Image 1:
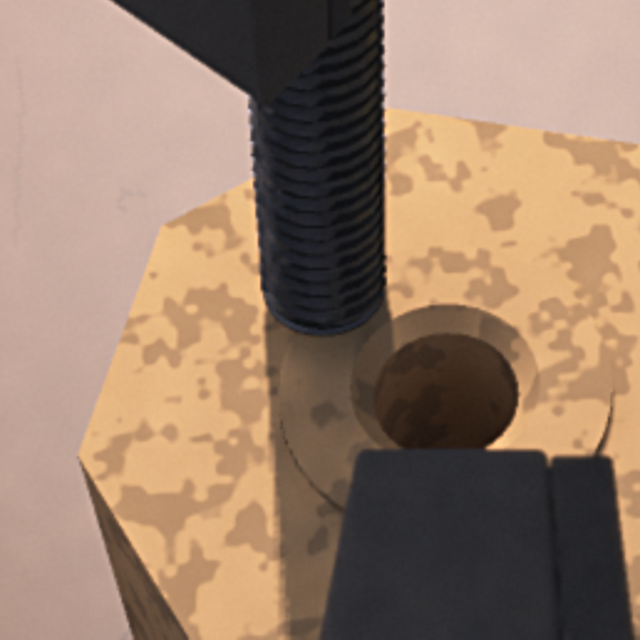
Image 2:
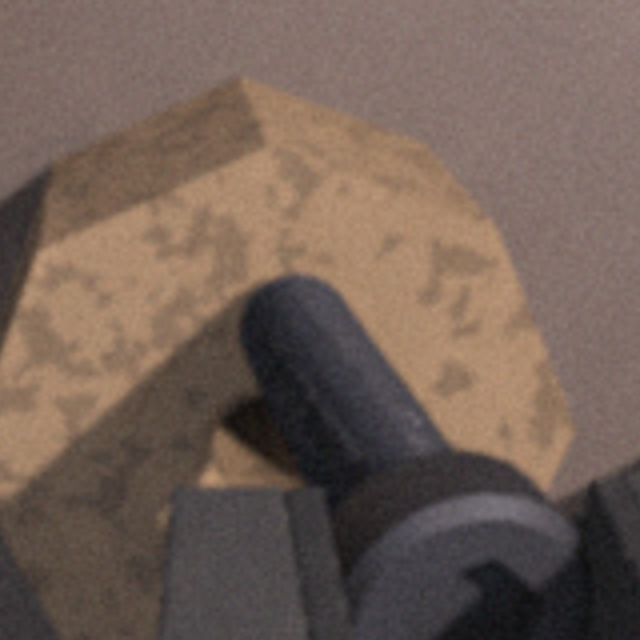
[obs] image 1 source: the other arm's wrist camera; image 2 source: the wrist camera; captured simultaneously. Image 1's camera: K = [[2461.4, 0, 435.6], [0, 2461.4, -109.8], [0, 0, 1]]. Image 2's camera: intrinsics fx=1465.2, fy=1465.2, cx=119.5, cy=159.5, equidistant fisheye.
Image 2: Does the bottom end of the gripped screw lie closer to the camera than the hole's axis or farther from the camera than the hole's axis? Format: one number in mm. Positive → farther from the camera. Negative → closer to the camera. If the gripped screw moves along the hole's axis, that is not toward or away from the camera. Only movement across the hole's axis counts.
-14

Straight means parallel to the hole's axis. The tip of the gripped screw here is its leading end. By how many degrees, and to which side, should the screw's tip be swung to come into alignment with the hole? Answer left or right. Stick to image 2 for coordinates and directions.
5 degrees, right

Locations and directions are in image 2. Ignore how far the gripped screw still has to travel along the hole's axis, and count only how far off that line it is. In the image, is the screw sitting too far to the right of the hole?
Yes

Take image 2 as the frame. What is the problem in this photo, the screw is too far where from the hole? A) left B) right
B
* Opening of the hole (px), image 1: (444,383)
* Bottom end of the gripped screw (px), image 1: (324,288)
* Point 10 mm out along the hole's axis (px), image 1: (439,321)
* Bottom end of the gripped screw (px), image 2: (292,325)
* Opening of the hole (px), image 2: (276,456)
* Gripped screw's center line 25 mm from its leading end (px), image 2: (351,424)
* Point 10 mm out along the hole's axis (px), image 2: (285,499)
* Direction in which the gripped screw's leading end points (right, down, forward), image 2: [-0.09, -0.24, 0.97]
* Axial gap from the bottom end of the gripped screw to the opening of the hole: 1 mm
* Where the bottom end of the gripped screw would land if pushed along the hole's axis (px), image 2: (292,323)
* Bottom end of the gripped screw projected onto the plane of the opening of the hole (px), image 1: (324,293)

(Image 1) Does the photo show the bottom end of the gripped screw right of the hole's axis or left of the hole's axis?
Left

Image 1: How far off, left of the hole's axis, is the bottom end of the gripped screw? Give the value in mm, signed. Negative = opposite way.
10
